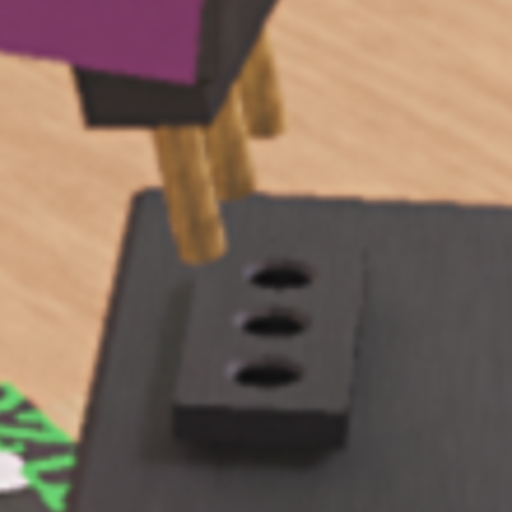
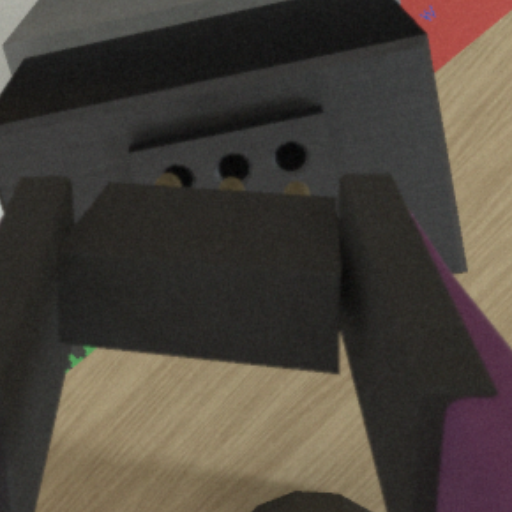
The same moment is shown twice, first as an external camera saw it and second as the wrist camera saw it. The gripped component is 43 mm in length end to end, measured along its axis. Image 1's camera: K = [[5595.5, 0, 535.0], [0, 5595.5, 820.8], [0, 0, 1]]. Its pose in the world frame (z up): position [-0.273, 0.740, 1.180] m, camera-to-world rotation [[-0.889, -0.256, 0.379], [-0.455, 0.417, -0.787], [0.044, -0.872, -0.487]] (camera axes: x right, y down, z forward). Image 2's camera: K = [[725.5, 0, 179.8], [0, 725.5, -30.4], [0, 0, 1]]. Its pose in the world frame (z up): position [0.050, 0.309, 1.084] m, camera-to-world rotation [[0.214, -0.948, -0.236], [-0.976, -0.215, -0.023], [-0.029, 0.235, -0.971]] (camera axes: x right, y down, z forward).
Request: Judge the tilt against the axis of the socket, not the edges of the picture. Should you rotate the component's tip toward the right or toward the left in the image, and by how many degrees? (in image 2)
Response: Toward the left, 8°
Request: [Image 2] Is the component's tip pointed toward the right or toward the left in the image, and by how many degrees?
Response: Toward the right, 8°
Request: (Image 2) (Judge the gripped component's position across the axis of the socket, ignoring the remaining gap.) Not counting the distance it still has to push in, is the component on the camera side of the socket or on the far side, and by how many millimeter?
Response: On the camera side, 4 mm.
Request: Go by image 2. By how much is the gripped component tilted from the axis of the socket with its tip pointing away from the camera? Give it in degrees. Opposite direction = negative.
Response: 11
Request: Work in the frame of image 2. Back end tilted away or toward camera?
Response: toward
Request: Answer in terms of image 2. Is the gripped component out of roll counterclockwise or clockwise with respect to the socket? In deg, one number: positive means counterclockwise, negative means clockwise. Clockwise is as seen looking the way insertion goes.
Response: -12
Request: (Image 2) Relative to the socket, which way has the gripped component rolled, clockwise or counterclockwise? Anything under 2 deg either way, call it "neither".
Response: Clockwise
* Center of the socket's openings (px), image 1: (273,321)
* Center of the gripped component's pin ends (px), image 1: (235,189)
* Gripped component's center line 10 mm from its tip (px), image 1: (215,101)
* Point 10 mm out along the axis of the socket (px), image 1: (275,230)
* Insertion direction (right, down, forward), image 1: [-0.04, 0.87, 0.49]
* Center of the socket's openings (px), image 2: (233,170)
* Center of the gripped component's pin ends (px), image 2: (231,189)
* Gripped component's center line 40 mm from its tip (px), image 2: (196,298)
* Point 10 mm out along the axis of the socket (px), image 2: (236,196)
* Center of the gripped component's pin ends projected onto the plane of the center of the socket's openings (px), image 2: (229,152)
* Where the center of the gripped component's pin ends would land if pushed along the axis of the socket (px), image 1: (232,320)
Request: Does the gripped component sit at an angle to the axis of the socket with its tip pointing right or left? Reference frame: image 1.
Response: Right
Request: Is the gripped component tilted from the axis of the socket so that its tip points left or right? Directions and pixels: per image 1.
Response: Right
